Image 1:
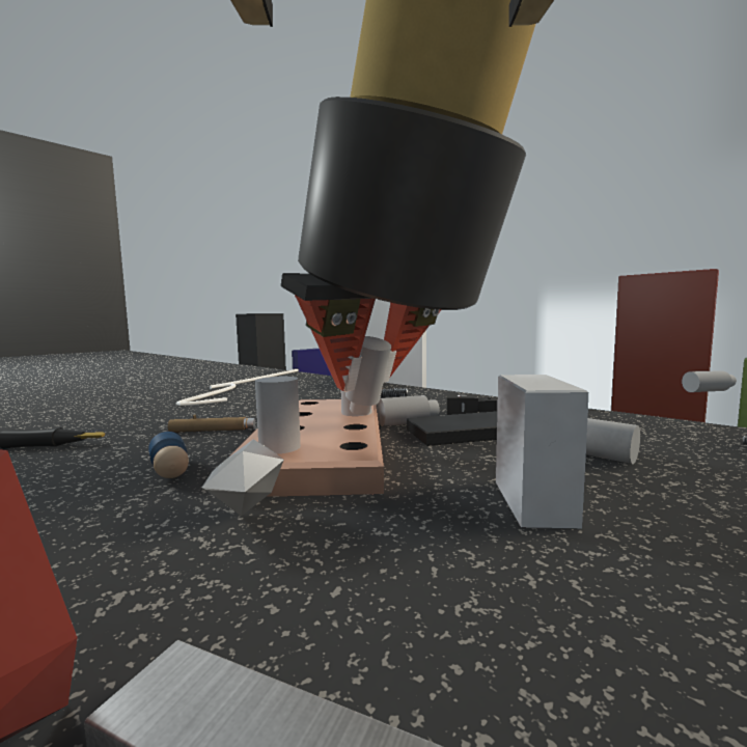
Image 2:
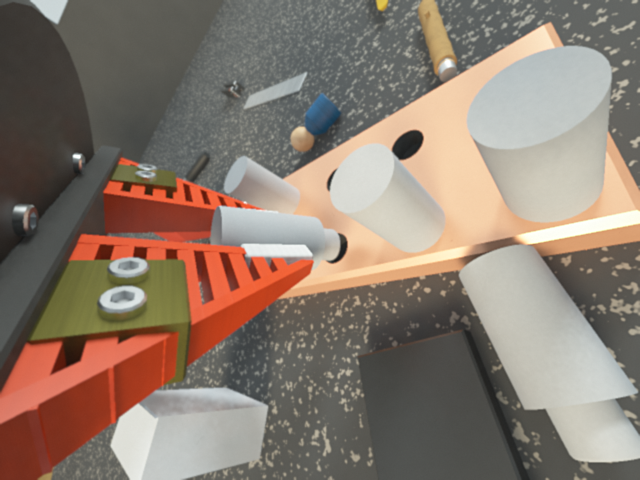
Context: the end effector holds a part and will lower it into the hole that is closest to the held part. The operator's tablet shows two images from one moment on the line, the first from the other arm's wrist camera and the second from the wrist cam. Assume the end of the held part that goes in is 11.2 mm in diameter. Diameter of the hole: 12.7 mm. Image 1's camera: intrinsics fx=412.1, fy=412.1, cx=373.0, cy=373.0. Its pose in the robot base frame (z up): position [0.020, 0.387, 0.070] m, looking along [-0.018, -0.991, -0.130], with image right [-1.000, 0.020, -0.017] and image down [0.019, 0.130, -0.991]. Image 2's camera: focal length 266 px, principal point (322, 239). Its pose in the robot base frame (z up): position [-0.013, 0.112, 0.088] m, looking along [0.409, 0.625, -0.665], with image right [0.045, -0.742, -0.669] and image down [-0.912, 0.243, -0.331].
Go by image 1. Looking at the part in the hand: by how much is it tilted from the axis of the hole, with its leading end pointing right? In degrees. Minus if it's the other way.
-11
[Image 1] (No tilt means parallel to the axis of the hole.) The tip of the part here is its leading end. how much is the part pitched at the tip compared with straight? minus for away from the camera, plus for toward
-18°
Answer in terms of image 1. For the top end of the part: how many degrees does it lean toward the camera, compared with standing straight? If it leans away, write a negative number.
+18°
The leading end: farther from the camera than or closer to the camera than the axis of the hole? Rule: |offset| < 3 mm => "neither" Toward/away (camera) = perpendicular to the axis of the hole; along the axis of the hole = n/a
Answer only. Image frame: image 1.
Farther
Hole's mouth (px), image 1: (355, 426)
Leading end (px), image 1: (359, 410)
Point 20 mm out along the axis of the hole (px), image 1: (354, 389)
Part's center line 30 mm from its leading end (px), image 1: (369, 359)
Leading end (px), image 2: (331, 244)
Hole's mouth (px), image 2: (335, 248)
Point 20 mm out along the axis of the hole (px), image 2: (298, 230)
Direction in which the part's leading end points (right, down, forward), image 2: [0.85, 0.06, 0.52]
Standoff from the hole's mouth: 8 mm
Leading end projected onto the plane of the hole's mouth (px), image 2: (344, 251)
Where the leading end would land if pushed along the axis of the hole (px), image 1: (360, 424)
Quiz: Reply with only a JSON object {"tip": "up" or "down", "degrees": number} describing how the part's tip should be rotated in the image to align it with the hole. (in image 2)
{"tip": "down", "degrees": 19}
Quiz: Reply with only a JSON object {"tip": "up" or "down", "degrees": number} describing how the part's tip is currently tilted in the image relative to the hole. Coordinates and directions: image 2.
{"tip": "up", "degrees": 19}
